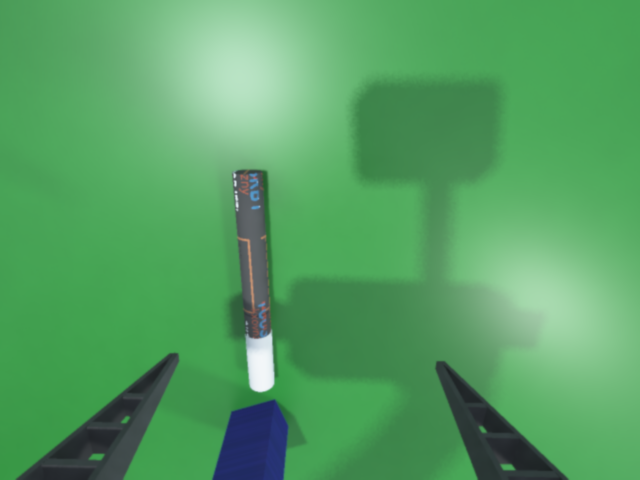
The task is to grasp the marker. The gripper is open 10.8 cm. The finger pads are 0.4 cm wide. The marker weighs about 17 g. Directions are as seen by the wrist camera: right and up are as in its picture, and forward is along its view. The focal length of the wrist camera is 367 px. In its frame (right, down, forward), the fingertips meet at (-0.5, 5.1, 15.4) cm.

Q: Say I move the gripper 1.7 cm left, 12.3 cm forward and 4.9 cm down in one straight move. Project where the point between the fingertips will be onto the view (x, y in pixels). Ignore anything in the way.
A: (291, 371)

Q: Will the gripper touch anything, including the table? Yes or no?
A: Yes
